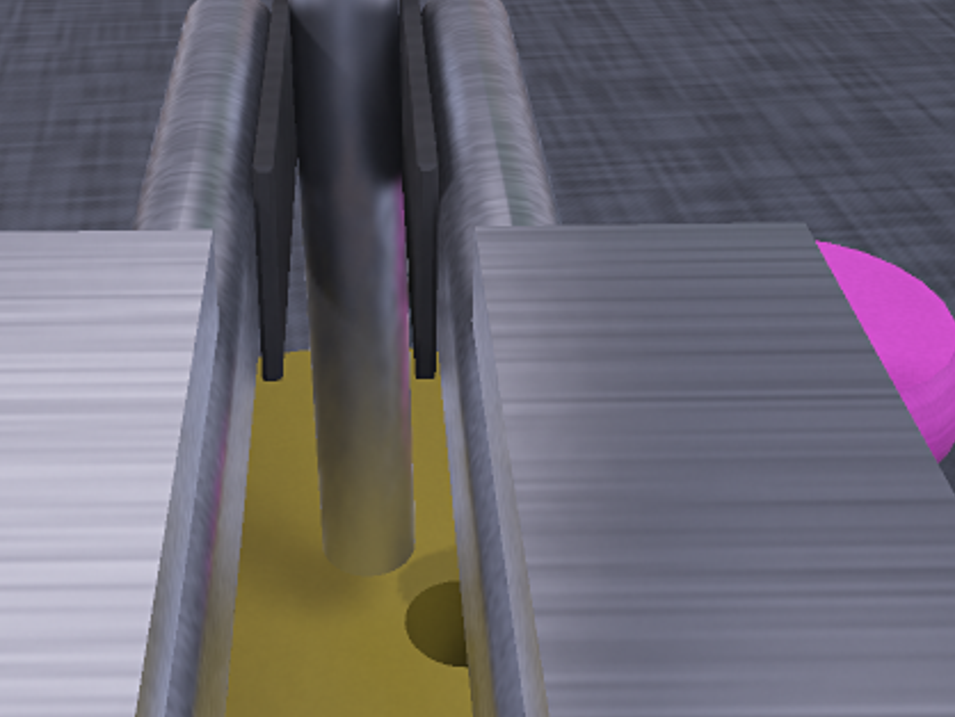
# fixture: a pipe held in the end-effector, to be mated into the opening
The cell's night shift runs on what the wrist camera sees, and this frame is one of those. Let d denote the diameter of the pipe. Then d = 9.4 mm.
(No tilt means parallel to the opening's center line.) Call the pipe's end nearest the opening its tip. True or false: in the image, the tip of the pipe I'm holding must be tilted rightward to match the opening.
False

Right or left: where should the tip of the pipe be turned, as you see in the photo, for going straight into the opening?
left

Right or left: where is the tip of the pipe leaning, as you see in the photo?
right

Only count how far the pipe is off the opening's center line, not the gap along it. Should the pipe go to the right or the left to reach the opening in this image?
The right

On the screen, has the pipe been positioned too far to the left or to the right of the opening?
It has been positioned too far to the left.

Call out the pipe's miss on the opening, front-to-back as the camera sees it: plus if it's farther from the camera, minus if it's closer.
+1.9 mm
